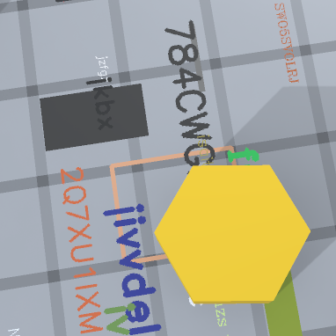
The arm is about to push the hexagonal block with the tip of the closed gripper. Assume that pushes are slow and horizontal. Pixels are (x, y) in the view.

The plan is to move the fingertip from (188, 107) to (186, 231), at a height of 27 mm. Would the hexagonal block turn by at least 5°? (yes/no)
yes
